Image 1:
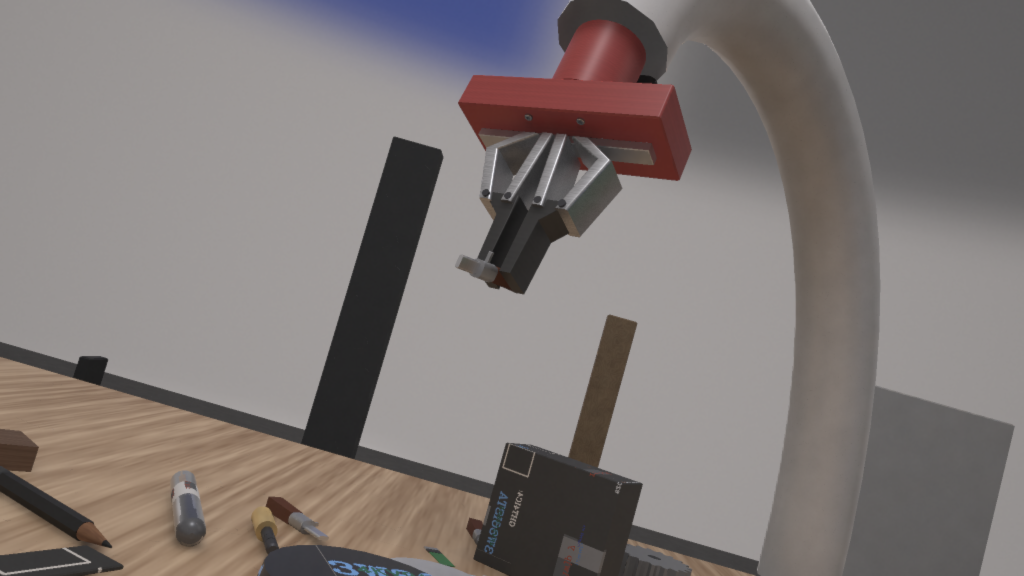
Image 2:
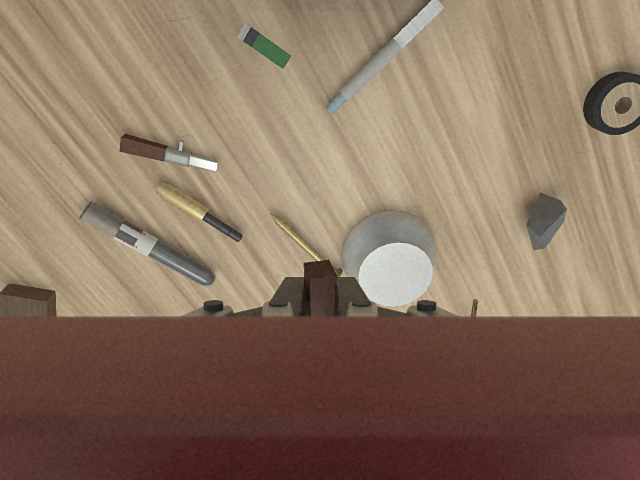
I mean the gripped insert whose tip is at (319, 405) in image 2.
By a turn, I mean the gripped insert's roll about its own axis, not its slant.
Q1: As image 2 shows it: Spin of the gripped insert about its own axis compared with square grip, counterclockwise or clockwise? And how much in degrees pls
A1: Counterclockwise, 13°
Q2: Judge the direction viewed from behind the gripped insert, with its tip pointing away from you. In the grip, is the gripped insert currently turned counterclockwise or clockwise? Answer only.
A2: Counterclockwise
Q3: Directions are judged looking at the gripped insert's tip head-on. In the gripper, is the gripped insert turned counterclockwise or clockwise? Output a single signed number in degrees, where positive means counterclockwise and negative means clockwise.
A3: -13
